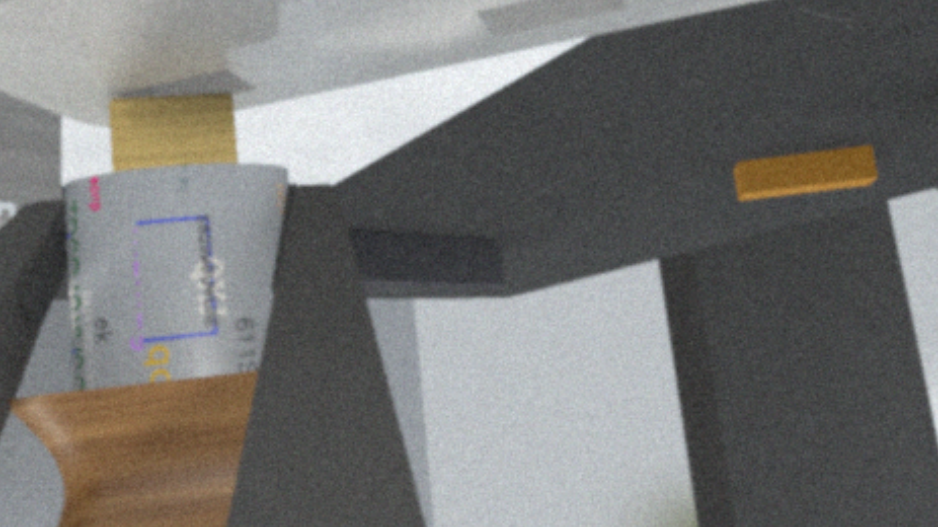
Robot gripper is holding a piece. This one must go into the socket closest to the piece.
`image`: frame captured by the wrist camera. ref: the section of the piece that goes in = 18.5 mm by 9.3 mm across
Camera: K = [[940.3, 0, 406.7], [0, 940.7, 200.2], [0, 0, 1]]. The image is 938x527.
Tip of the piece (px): [173, 104]
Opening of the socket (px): [188, 91]
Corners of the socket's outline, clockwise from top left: [117, 93], [225, 69], [257, 88], [154, 111]
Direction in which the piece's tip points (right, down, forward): [-0.12, -0.97, 0.21]
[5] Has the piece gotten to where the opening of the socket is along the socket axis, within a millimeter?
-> Yes
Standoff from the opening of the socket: 1.0 mm
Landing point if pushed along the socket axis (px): [173, 98]
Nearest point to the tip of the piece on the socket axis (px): [188, 97]
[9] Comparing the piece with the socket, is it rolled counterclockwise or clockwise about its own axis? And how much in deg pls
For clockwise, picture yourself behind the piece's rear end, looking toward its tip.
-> Clockwise, 28.7°
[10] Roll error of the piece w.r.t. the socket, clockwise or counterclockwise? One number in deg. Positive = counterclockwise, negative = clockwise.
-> -28.7
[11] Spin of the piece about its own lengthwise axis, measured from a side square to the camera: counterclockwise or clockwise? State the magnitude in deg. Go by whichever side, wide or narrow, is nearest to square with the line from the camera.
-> Counterclockwise, 3.3°
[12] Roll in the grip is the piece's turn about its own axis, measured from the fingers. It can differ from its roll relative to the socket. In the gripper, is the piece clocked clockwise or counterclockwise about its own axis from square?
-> Clockwise
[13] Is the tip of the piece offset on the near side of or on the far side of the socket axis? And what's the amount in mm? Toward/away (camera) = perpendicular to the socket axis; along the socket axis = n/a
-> Far side, 3.4 mm
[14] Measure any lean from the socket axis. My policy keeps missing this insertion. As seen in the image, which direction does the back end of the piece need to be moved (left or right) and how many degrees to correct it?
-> Left, 2.1 degrees
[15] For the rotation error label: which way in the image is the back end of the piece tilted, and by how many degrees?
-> Right, 2.1°
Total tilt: 2.2°
